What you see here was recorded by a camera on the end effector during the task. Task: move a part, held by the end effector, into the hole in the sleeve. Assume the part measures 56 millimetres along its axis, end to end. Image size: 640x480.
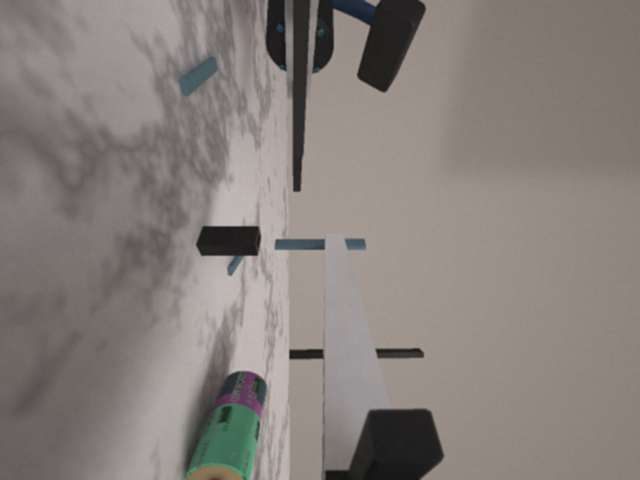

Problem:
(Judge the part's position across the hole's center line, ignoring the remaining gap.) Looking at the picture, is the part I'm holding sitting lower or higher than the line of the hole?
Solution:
lower
